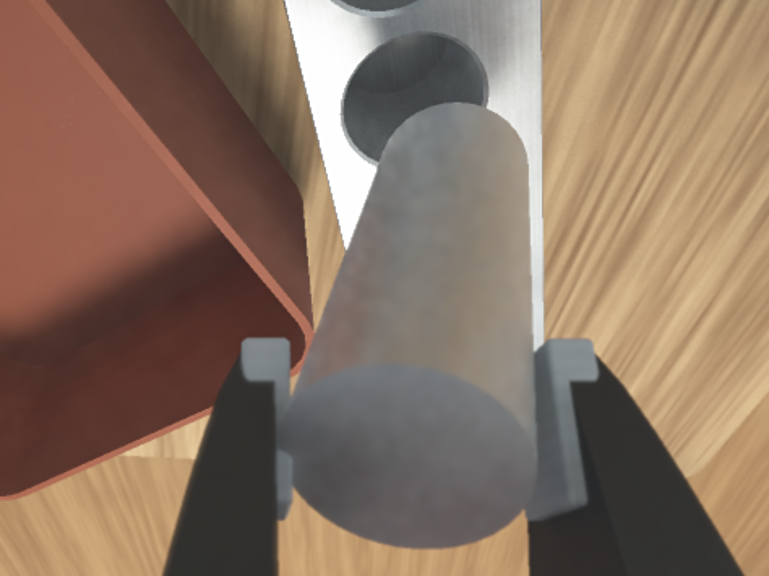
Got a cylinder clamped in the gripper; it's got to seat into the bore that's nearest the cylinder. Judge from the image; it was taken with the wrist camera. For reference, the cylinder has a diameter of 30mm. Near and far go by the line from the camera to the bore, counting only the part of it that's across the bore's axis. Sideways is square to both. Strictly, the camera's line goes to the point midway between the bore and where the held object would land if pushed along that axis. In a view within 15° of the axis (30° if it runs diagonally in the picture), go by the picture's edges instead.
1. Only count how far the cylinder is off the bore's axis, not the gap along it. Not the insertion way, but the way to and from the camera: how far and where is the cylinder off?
5 mm too far from the camera
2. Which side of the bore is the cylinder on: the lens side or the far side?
the far side
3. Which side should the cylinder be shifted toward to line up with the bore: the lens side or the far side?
the lens side
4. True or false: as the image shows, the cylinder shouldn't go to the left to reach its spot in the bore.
False
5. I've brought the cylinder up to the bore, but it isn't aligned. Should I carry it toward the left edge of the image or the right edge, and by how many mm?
The left edge, 3 mm
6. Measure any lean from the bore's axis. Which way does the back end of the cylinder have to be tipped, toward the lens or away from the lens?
Away from the lens
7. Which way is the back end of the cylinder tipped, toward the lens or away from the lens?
Toward the lens
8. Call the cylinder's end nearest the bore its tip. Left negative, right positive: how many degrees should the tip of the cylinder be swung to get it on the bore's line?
-11°
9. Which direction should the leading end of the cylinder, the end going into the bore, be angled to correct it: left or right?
left
